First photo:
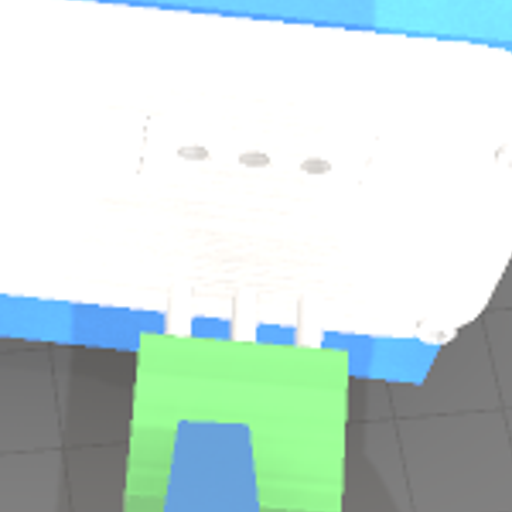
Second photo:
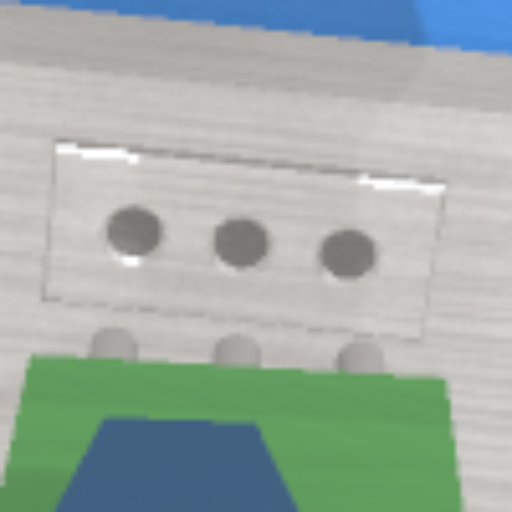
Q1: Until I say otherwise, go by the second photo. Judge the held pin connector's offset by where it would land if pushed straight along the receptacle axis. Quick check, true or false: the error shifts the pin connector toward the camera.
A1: True
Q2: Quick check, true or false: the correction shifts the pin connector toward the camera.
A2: False
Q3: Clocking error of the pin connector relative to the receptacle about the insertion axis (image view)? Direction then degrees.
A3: CCW 3.2 deg
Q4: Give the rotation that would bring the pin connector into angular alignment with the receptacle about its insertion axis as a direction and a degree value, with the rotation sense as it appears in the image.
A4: clockwise 3.2 deg
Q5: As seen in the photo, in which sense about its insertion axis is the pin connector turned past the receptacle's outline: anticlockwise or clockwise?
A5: anticlockwise
